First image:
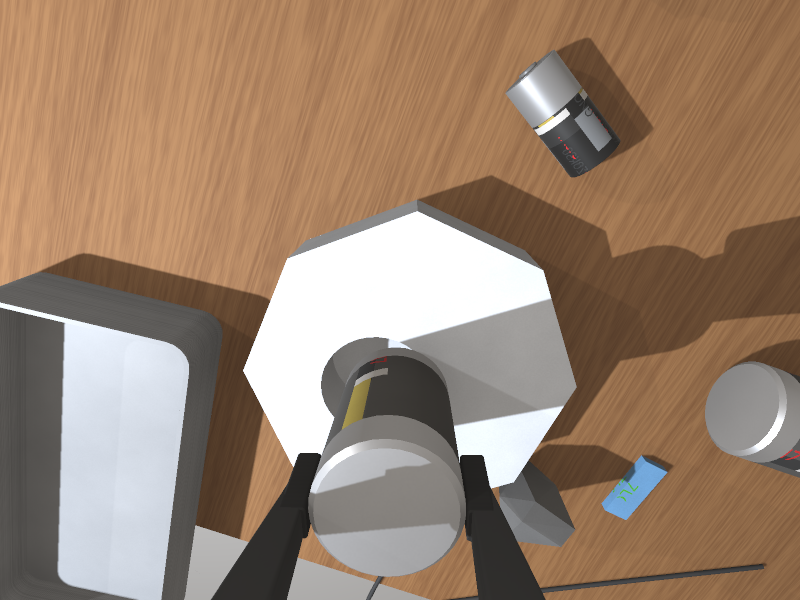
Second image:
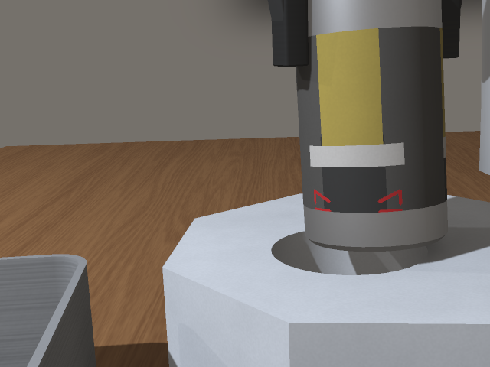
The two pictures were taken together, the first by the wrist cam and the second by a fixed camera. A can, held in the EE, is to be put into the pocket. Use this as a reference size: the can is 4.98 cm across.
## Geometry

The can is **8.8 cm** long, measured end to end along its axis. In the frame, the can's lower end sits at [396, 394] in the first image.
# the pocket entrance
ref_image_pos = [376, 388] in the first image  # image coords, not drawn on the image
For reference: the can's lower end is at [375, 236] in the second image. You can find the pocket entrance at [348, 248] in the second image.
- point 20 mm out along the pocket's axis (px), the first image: [372, 410]
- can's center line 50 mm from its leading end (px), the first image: [391, 449]
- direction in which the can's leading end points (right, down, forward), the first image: [0.03, -0.24, 0.97]
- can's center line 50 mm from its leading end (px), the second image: [369, 95]
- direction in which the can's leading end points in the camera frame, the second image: [0.07, 0.99, 0.12]
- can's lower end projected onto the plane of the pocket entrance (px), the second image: [375, 245]
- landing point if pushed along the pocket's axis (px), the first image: [396, 391]
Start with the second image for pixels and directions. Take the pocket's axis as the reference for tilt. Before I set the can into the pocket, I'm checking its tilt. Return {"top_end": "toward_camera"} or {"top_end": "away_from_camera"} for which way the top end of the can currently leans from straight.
{"top_end": "away_from_camera"}
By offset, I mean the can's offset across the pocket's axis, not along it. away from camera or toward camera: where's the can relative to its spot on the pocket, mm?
away from camera, 4 mm
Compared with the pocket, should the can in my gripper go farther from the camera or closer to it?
It should go closer to the camera.
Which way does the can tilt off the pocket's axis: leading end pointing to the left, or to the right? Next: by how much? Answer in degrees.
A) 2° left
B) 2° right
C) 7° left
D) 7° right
B
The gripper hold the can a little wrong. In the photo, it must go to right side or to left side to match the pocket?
Left side
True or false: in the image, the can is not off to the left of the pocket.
True
